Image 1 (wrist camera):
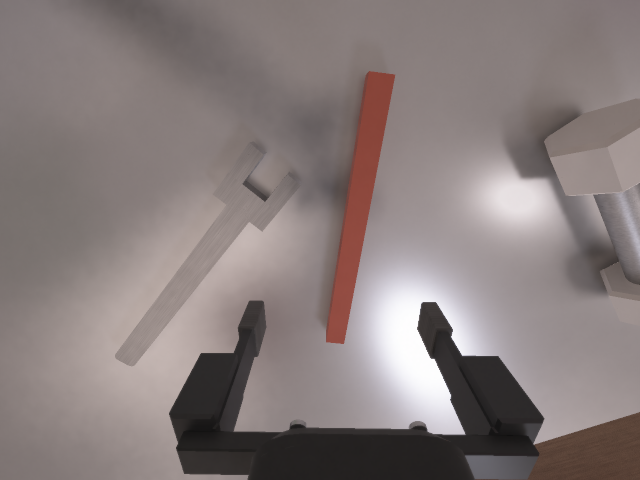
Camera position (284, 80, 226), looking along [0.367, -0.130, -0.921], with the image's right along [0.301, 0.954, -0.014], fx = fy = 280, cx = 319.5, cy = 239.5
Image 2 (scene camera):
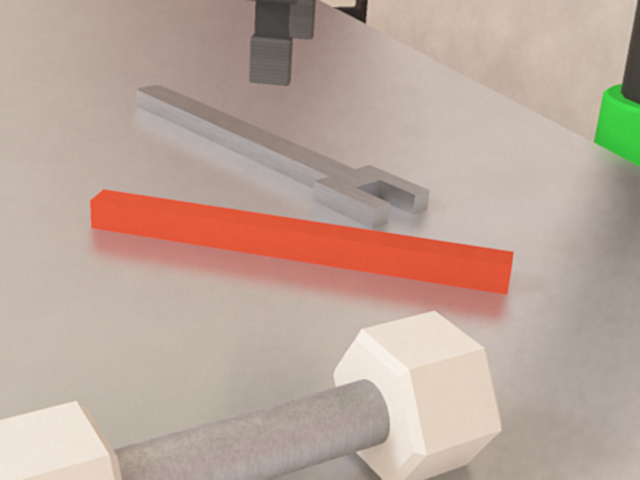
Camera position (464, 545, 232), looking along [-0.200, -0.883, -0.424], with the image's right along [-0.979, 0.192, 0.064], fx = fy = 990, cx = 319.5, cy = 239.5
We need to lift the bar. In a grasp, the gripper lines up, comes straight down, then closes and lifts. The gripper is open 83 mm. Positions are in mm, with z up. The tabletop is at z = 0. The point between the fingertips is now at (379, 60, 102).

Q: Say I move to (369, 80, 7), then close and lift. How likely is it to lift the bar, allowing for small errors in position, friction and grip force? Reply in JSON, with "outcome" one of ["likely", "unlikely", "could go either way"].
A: {"outcome": "likely"}
